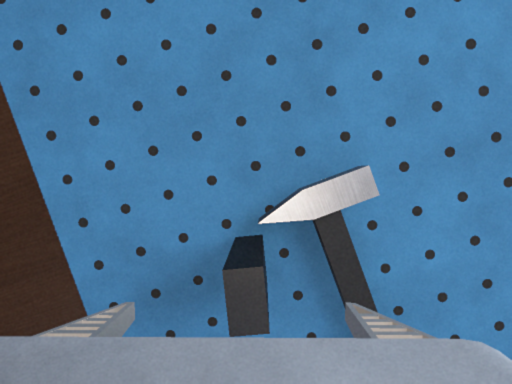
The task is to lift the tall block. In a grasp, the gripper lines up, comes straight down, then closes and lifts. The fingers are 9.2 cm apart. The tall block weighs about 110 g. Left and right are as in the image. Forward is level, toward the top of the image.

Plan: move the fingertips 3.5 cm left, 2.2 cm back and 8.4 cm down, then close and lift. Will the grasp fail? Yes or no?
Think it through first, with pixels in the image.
Open fingertips: (136, 286) and (263, 286)
Their height above the table: 8.1 cm
Way in: a finger hits the tall block at (265, 291).
Answer: Yes
